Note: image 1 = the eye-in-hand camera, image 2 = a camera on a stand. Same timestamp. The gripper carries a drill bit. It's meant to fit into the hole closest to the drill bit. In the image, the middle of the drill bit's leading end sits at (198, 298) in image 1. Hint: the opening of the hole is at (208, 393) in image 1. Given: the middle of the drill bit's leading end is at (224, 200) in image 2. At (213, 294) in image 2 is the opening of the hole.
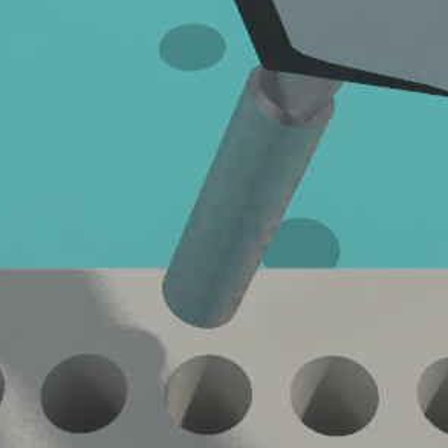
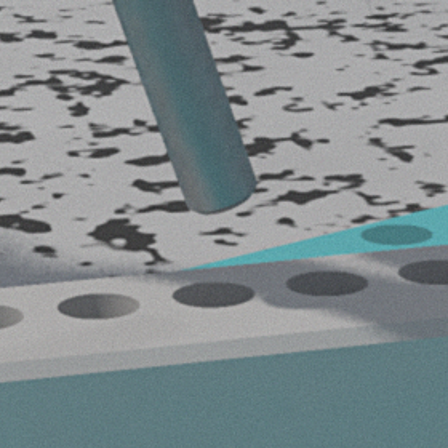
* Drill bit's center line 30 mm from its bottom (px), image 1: (284, 108)
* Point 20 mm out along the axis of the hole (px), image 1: (199, 283)
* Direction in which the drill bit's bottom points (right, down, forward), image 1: [-0.26, 0.76, 0.59]
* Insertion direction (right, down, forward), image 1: [0.06, 0.78, 0.62]
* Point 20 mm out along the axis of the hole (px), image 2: (210, 129)
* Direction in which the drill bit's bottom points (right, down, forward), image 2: [0.35, 0.85, 0.39]
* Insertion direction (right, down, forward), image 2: [0.05, 0.94, 0.34]
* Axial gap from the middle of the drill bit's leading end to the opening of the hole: 12.4 mm
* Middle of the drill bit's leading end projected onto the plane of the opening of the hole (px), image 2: (226, 303)
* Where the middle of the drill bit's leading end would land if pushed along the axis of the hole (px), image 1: (203, 364)
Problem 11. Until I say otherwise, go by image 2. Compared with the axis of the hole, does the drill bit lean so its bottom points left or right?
Right
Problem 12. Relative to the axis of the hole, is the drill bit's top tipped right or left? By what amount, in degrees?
Left, 17°
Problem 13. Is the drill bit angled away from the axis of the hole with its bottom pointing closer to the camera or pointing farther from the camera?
Farther
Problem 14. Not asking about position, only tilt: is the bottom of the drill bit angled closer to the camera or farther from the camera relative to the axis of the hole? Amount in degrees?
Farther, 6°
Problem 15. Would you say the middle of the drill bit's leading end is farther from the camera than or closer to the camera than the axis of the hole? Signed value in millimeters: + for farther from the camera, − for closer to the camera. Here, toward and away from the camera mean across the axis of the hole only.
-3.3
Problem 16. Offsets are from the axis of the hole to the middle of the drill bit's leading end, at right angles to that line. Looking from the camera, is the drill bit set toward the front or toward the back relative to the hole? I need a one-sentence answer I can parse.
It is set toward the front.
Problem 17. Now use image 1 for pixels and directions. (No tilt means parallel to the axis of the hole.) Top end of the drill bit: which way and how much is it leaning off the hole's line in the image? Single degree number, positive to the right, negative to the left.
18°
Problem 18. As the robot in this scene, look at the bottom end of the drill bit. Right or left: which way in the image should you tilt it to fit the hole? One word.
right
